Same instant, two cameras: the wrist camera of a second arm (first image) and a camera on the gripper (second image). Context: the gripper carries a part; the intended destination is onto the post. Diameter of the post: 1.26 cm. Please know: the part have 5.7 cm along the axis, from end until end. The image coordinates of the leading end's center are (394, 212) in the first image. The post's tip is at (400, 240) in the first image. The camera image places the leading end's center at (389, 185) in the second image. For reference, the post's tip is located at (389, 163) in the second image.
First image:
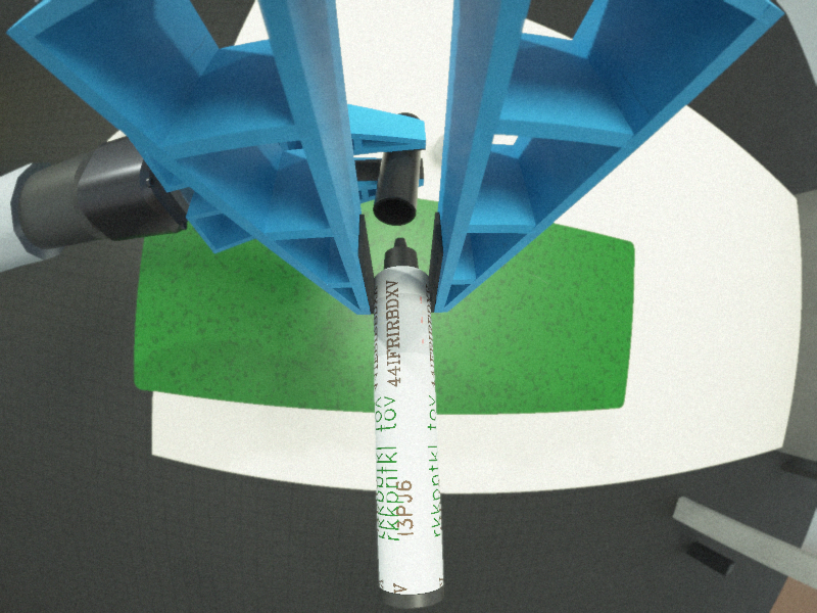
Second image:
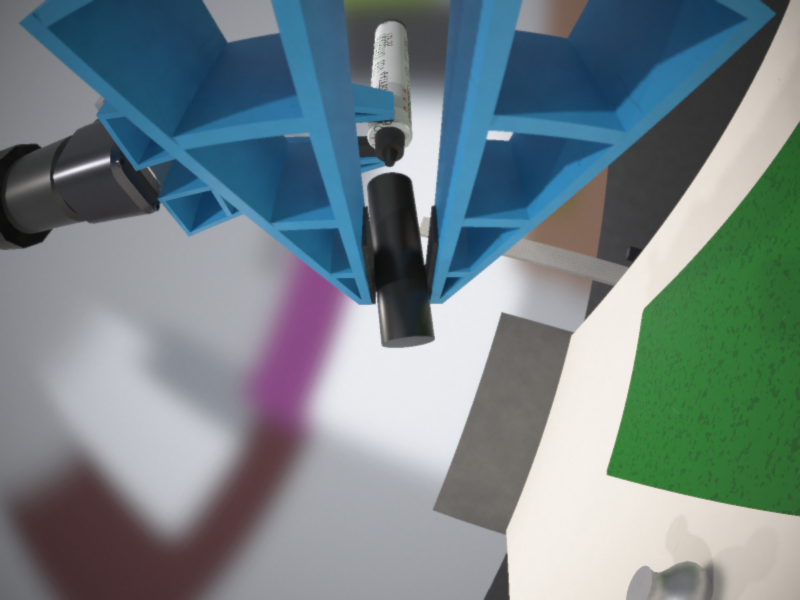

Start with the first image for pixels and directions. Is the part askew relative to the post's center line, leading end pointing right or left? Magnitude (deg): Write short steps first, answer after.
Leading end at (394, 212)
30 mm back along its center line: (401, 161)
If it were straight, that would be at (393, 156)
The difference has a component of 7.4 px right
At about 2.38 px/mm, that's 7.4 / 2.38 = 3.1 mm
Its tail end leans asin(3.1 / 30) = 6° that way, so its leading end points left
So: Left, 6°
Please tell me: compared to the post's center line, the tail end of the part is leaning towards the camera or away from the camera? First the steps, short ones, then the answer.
Leading end at (394, 212)
30 mm back along its center line: (401, 161)
If it were straight, that would be at (393, 156)
The difference has a component of 4.8 px away from the camera
At about 1.64 px/mm, that's 4.8 / 1.64 = 2.9 mm
Its tail end leans asin(2.9 / 30) = 6° that way, so its leading end points towards the camera
So: Away
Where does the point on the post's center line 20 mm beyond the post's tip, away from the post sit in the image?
(399, 196)
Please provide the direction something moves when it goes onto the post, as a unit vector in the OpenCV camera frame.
[0.03, 0.92, -0.39]
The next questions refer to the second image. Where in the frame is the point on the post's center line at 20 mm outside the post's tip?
(389, 204)
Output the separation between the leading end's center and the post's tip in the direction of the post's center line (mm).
12.7 mm
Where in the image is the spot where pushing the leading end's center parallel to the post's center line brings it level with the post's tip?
(389, 160)
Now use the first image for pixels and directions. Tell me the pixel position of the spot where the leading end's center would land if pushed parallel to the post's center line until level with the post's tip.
(394, 240)
